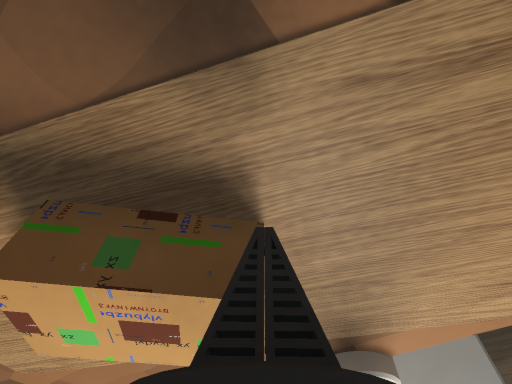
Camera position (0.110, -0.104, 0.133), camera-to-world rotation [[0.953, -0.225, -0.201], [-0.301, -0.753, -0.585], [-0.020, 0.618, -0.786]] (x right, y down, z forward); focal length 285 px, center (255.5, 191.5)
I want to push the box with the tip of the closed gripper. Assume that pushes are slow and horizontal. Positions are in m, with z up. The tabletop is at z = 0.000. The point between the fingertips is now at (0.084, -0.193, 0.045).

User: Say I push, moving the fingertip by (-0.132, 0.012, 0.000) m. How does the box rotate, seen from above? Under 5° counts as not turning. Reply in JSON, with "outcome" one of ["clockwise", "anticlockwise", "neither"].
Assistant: {"outcome": "anticlockwise"}

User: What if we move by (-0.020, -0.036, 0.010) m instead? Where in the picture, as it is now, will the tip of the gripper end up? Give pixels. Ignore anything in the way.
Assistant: (245, 303)

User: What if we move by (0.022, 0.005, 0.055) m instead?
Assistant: (340, 357)
